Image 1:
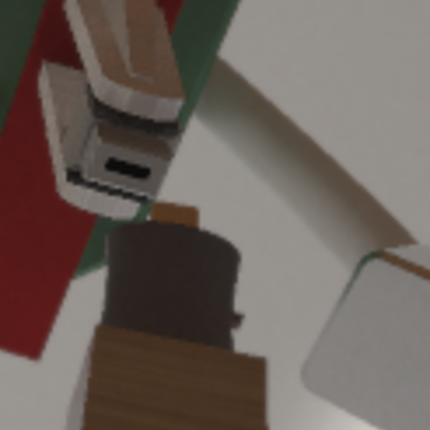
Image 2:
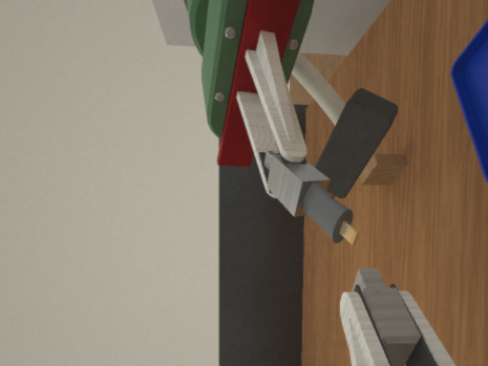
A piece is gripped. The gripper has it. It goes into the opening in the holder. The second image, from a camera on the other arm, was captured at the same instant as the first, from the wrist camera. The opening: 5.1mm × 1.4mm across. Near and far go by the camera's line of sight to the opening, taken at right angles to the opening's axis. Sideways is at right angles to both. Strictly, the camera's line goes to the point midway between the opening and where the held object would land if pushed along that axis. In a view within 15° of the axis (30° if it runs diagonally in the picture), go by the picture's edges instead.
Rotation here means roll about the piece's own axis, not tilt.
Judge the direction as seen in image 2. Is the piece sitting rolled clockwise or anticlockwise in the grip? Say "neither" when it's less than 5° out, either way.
neither
